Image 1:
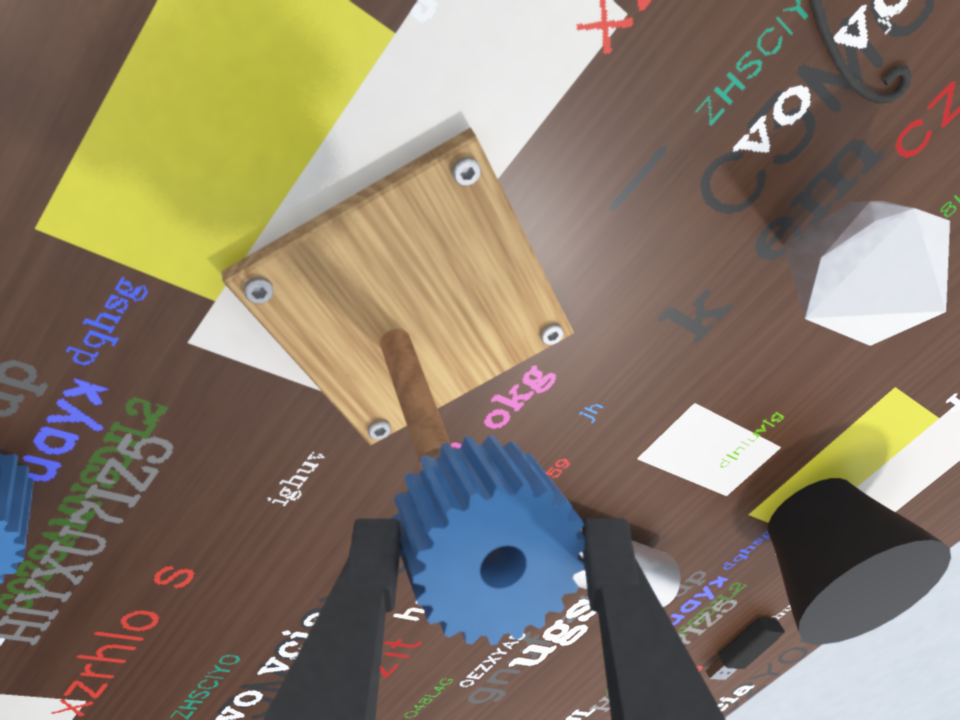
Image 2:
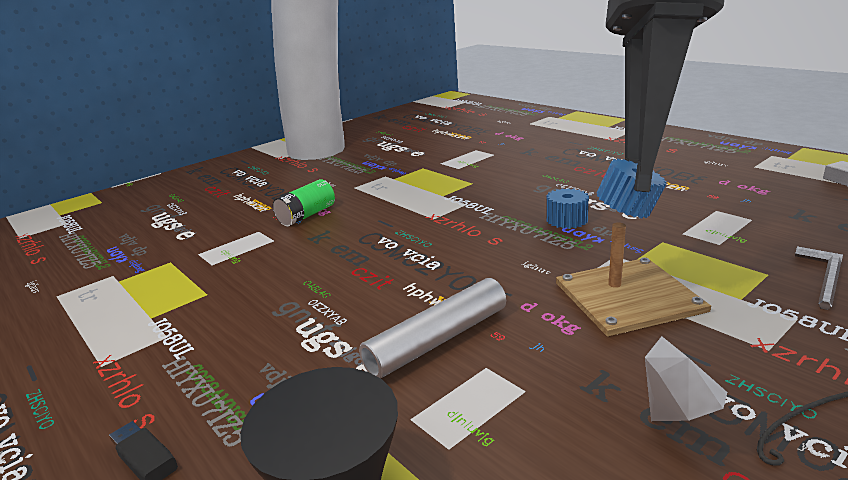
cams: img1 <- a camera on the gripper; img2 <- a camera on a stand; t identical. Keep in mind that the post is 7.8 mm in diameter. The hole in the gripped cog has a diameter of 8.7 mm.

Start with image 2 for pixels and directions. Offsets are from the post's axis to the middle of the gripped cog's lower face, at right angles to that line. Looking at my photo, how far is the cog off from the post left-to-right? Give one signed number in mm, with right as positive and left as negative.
+1 mm
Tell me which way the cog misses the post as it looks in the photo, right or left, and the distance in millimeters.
Right, 1 millimeter
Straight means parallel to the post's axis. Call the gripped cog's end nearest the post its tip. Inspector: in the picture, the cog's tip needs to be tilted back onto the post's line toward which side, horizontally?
Right
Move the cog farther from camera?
Yes
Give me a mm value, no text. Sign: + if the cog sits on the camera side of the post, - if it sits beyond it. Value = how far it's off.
3
